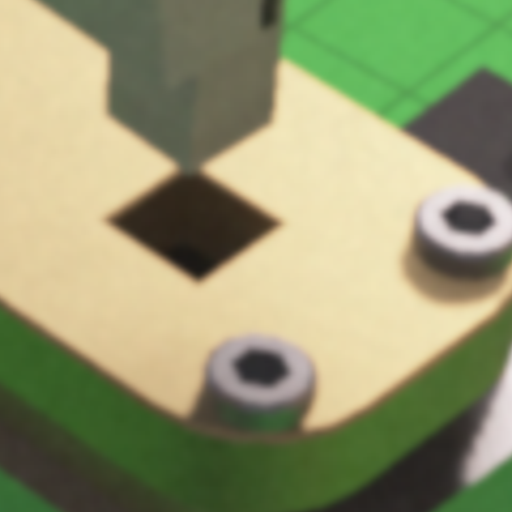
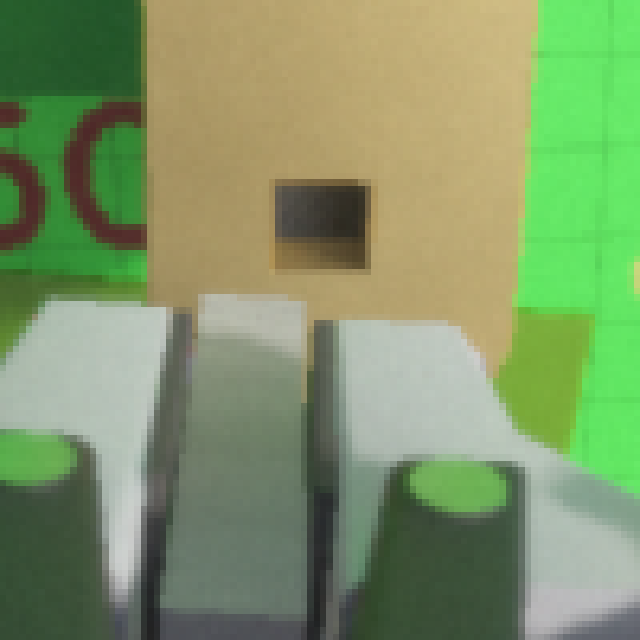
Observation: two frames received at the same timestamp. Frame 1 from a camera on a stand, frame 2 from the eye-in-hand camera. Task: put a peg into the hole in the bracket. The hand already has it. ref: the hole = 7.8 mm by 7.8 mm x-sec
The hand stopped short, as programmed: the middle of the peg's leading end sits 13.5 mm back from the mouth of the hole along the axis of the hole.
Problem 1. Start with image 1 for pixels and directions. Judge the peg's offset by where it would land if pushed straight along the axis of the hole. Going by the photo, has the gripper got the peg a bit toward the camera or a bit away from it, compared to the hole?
A bit toward the camera, 6.1 mm.
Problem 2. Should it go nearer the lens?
No
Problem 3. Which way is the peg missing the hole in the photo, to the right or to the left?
It's missing it to the left.
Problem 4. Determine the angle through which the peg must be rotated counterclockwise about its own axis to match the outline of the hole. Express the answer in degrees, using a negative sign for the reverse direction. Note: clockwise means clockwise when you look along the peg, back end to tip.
3
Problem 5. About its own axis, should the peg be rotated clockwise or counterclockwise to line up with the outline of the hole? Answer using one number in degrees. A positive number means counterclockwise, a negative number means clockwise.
3
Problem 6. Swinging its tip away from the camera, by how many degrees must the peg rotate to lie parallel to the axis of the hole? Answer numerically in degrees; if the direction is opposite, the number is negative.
0
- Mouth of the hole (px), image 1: (193, 221)
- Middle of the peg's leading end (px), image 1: (189, 119)
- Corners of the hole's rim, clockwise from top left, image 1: (106, 220), (188, 163), (280, 223), (198, 280)
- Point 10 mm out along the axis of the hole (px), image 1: (203, 99)
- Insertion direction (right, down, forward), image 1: [-0.02, 0.81, 0.59]
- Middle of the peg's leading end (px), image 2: (250, 341)
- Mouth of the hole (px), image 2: (321, 228)
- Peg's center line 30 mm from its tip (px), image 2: (234, 594)
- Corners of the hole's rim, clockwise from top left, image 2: (273, 183), (371, 184), (367, 273), (272, 271)
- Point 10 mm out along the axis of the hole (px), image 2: (323, 282)
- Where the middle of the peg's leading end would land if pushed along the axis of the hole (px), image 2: (255, 264)
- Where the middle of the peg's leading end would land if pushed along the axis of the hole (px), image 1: (175, 286)
